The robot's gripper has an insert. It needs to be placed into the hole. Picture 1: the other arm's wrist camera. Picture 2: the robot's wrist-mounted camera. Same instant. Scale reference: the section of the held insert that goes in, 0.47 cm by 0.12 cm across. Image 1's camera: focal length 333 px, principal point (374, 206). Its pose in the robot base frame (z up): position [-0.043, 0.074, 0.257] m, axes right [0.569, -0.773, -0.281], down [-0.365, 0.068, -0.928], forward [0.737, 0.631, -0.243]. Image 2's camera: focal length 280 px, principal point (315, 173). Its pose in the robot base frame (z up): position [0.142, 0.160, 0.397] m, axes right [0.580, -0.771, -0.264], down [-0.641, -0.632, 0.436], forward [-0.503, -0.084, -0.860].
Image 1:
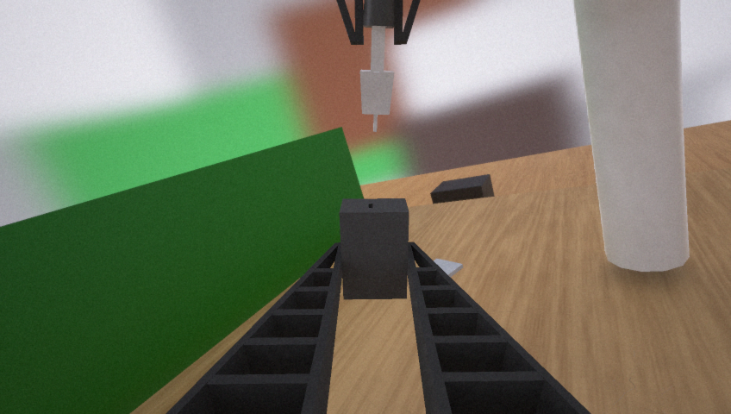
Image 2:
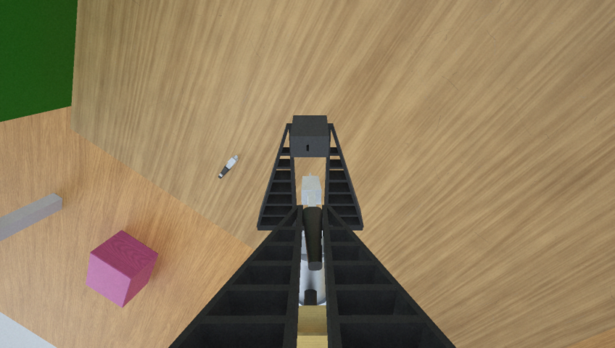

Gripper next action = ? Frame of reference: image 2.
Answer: Swing the insert's rear end 3° left and 5° closer to the camera, pivoting on its tip. Shift the insert 2.0 mm left and 3.2 mm closer to the camera. Then push it straight in.
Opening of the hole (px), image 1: (370, 205)
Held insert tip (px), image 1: (374, 130)
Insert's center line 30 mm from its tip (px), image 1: (378, 36)
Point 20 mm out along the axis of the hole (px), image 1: (369, 155)
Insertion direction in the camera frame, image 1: [0.01, 0.94, 0.34]
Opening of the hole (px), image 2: (307, 148)
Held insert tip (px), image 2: (310, 175)
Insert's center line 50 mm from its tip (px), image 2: (313, 241)
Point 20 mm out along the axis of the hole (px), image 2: (307, 162)
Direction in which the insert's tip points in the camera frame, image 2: [-0.05, -0.61, 0.79]
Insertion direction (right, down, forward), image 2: [-0.01, -0.54, 0.84]
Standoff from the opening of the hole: 29.8 mm
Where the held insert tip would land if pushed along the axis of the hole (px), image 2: (310, 152)
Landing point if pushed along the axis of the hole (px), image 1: (375, 208)
